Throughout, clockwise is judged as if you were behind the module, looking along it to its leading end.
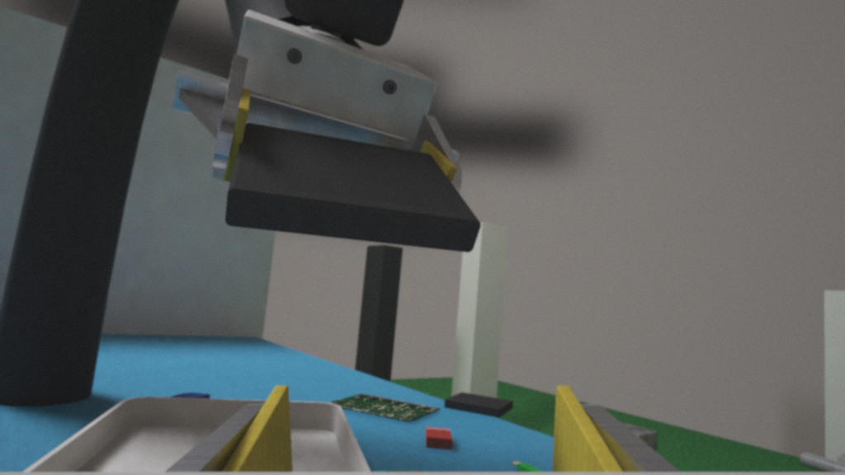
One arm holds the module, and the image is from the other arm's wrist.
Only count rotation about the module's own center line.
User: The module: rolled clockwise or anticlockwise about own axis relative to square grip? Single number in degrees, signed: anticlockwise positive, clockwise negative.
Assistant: -6
